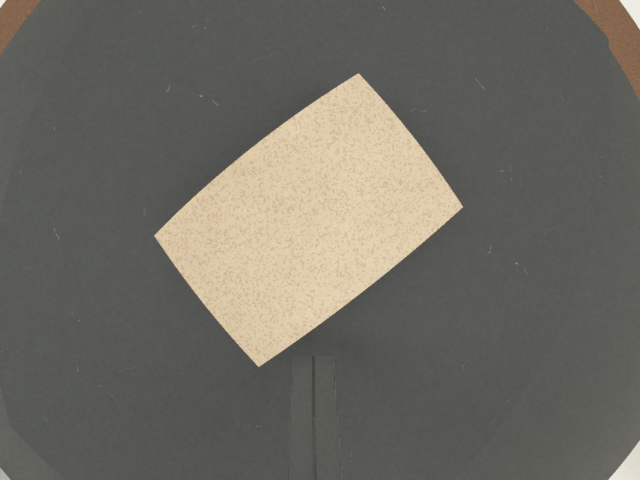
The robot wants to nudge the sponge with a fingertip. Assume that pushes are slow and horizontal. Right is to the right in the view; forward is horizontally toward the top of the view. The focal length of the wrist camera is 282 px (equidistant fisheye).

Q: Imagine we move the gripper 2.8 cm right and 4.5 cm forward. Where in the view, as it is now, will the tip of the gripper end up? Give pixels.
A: [387, 251]

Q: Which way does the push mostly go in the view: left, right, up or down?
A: up

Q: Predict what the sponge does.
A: It slides, and turns counterclockwise by about 10° (seen from above).

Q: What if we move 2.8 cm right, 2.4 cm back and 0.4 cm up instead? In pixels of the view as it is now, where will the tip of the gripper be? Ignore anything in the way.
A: [378, 409]
